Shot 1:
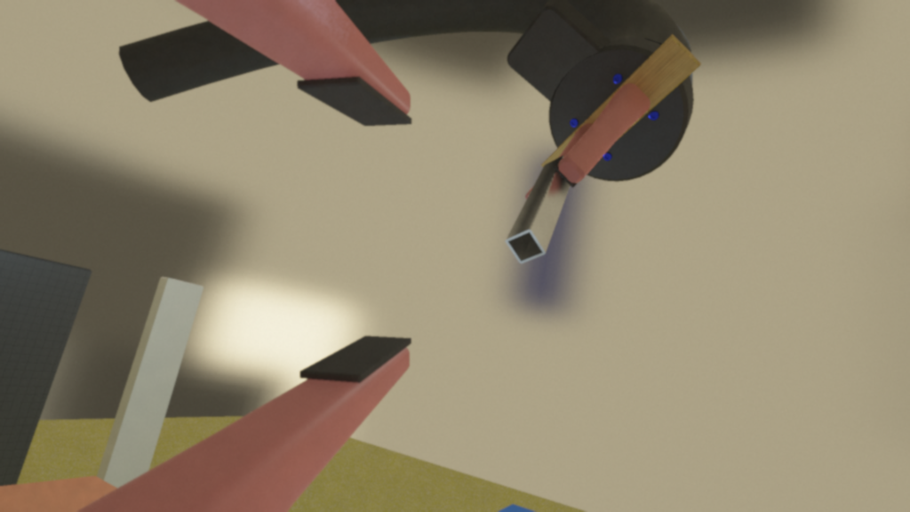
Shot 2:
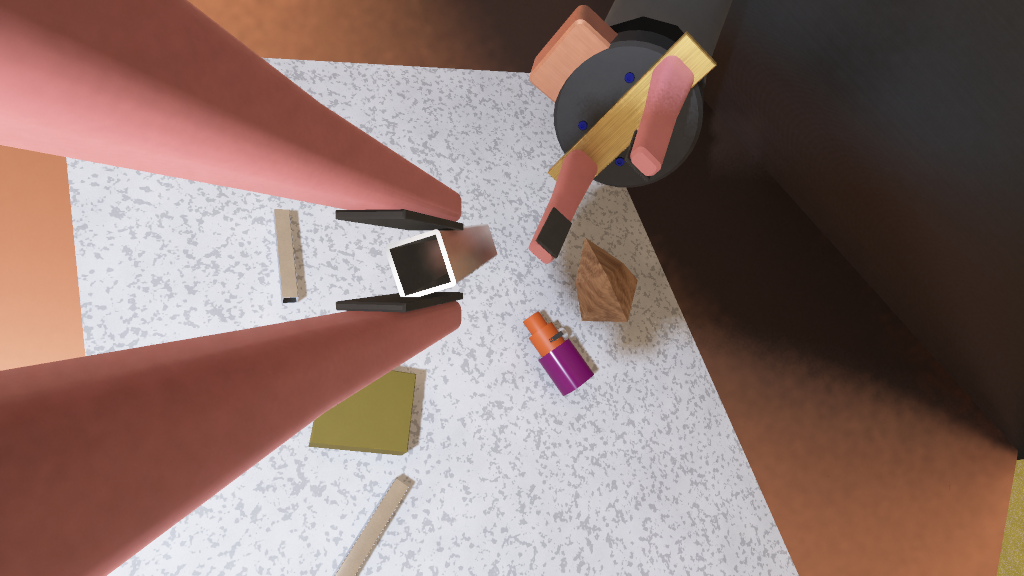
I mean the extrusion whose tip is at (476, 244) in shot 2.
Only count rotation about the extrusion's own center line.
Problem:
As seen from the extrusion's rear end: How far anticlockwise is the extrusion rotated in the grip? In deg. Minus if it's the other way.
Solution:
17

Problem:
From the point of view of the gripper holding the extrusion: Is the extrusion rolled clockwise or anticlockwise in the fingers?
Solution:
Anticlockwise

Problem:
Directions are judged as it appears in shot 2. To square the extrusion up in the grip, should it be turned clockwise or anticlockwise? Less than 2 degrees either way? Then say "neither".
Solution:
Clockwise
